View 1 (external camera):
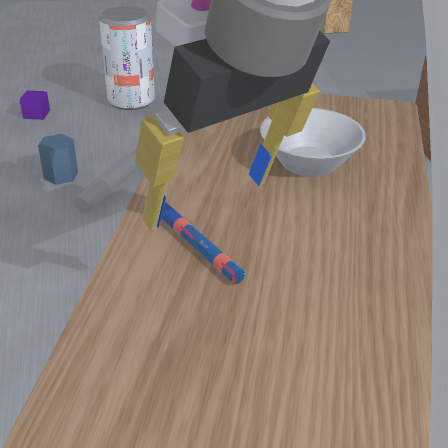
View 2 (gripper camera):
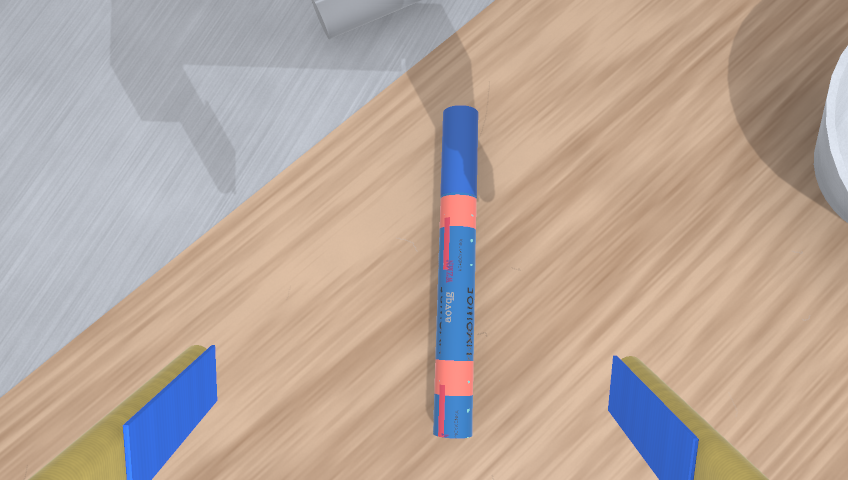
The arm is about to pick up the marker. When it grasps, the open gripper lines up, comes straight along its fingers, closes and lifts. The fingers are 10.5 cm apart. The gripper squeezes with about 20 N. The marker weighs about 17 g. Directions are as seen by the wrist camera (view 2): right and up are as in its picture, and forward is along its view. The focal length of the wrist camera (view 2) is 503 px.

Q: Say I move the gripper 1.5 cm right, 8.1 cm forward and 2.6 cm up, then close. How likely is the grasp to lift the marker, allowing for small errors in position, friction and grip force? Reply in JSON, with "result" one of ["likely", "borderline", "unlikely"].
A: {"result": "borderline"}
